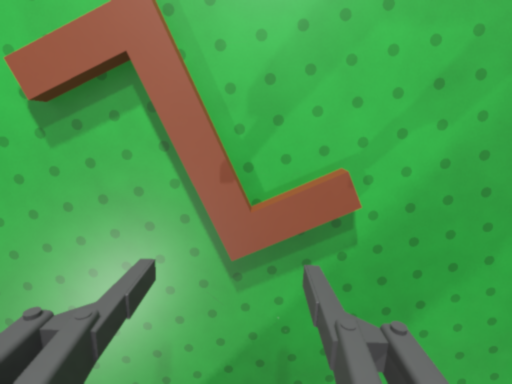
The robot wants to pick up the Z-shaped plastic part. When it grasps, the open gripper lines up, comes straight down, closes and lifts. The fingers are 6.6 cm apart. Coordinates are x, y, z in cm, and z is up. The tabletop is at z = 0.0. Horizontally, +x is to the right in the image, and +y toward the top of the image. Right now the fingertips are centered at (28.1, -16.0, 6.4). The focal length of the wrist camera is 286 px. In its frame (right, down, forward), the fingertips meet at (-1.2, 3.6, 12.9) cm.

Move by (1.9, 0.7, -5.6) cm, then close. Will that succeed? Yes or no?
No
